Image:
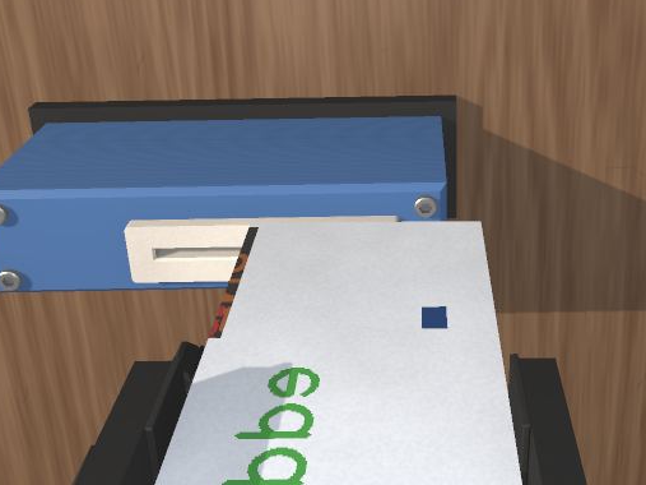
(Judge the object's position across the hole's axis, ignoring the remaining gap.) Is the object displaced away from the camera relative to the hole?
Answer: No
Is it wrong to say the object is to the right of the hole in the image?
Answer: No
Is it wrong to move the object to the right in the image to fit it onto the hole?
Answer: Yes
